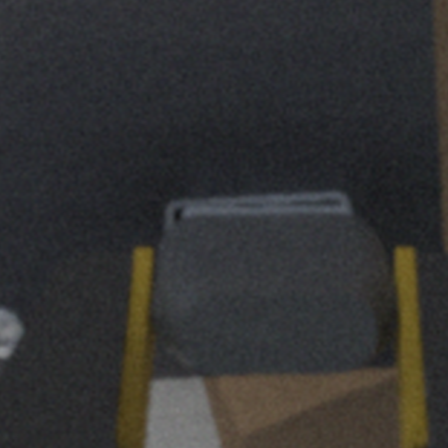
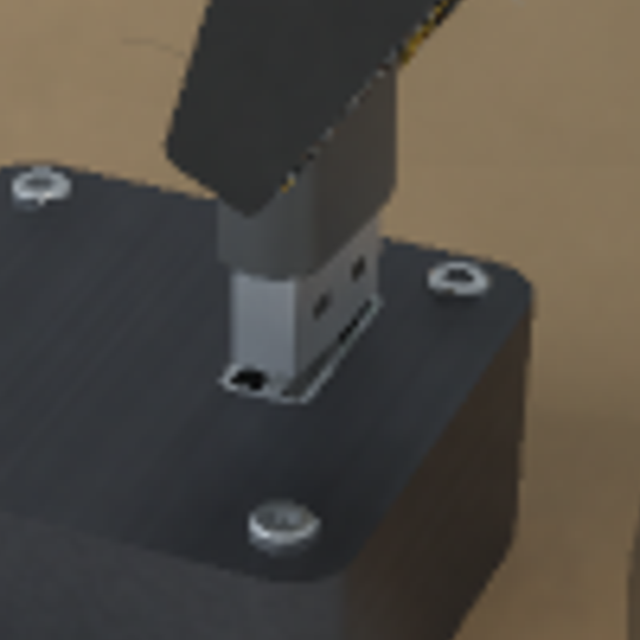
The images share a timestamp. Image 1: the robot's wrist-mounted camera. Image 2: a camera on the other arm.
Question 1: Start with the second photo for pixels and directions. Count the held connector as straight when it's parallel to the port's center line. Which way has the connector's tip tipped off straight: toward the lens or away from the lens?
Toward the lens, by 3.3°.
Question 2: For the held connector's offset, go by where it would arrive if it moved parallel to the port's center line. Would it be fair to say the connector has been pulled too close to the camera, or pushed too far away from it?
pushed
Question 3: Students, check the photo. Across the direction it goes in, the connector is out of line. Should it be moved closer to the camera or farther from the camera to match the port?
Closer
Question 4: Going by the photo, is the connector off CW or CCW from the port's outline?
It's off 3.0° CW.
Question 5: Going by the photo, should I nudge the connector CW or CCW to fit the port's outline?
Nudge it 3.0° CCW.
